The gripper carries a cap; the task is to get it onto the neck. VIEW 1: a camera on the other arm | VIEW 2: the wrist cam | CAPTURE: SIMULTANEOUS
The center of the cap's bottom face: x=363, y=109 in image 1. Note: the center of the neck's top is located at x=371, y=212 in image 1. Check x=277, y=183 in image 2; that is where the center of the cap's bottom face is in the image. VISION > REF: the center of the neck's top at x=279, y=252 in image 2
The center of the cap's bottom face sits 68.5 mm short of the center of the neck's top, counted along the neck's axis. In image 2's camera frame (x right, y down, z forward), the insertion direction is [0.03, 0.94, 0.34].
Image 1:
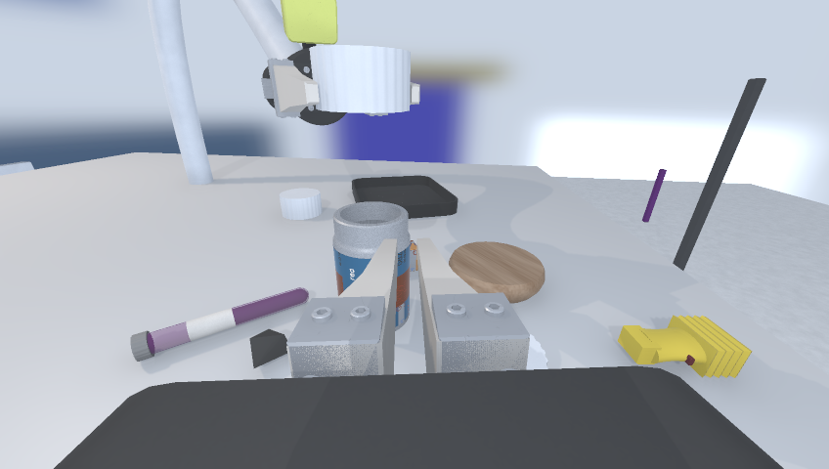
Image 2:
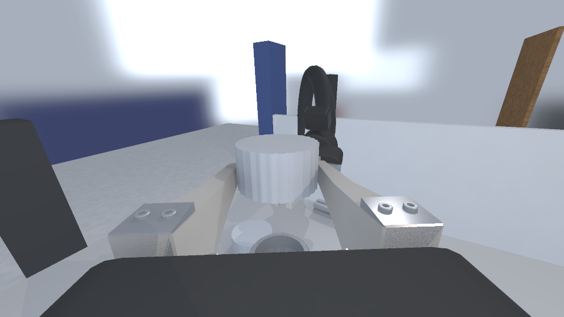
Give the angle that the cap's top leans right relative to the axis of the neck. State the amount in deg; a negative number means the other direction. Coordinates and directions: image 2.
1

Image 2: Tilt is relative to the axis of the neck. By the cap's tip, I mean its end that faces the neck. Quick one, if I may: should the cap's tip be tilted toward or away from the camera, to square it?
Away

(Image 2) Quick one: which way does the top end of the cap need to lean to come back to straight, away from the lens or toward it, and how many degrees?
Toward the lens, 2°

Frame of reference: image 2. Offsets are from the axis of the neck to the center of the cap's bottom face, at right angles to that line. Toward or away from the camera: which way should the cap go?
Away from the camera

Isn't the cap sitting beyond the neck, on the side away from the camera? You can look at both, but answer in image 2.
No
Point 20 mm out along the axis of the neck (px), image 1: x=369, y=185
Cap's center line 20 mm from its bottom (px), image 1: x=362, y=73
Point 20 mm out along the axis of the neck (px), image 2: x=278, y=234
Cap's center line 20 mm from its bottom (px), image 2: x=277, y=158
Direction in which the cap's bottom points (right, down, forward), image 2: [0.01, 0.95, 0.31]
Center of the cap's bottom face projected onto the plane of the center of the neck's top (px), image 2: x=280, y=255
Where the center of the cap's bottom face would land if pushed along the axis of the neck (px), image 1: x=368, y=211
